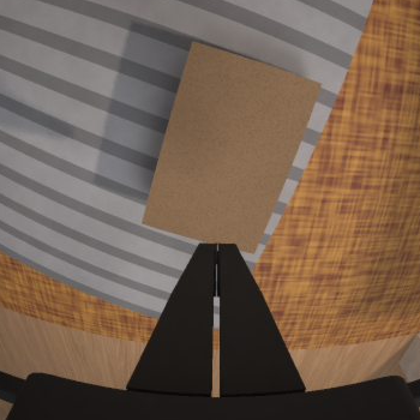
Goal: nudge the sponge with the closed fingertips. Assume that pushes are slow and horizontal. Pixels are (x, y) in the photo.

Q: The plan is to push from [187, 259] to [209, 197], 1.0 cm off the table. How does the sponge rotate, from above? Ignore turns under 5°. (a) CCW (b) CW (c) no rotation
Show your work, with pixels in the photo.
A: In the photo, it goes mostly up.
The center of mass is at [226, 150].
The push's line passes through the center of mass.
Pushing up, through the center of mass, slides it with almost no turn.
Answer: c
